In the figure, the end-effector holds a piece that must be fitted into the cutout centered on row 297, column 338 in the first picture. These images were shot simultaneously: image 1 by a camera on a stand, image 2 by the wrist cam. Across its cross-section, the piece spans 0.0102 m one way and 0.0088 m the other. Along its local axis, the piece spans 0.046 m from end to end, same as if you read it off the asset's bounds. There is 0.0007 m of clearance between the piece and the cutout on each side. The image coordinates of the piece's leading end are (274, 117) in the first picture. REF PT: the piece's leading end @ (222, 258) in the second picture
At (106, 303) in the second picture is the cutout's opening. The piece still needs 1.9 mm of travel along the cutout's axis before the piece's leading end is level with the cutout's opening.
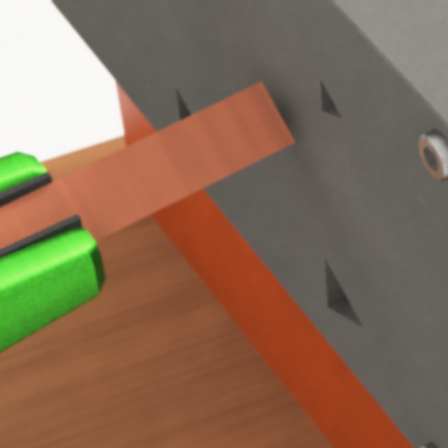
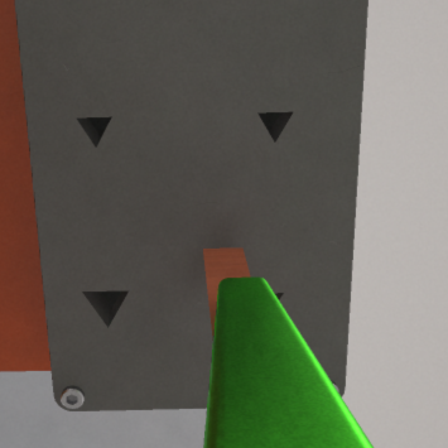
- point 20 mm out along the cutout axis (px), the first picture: (228, 355)
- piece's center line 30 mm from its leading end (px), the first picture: (94, 205)
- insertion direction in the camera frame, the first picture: [0.83, -0.45, 0.32]
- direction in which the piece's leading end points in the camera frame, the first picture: [0.83, -0.45, 0.32]
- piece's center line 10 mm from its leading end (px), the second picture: (225, 274)
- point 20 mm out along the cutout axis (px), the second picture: (97, 342)
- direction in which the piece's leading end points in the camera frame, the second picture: [0.00, -0.30, 0.95]
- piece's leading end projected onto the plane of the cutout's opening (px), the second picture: (222, 256)
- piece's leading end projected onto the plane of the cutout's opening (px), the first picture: (284, 112)
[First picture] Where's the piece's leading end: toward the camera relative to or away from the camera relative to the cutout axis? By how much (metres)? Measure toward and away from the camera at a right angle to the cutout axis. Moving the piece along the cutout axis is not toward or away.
toward, 0.0171 m
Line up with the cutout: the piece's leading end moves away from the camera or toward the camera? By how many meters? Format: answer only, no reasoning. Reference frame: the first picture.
away, 0.0171 m
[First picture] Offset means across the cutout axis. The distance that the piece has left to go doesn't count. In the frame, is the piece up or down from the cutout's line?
It's up from the line in the frame.
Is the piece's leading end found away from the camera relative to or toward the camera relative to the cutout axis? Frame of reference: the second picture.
toward
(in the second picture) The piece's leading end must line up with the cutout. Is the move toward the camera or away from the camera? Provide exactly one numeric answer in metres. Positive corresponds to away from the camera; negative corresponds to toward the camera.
0.0150
